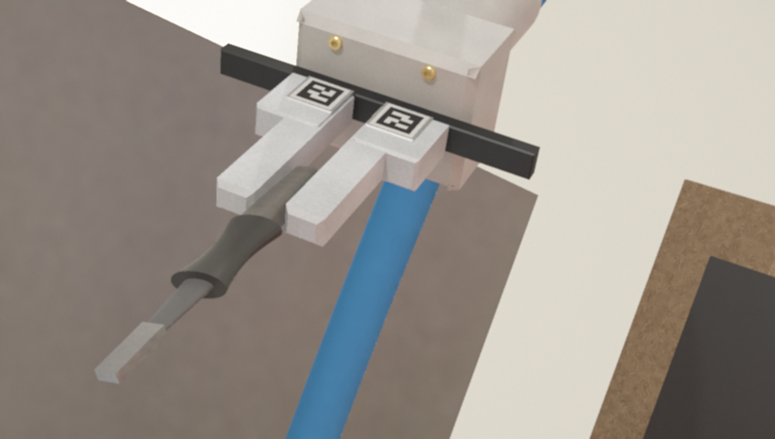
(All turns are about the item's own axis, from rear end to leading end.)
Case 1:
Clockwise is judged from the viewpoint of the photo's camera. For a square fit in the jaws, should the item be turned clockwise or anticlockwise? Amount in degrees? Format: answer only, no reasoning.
18° clockwise
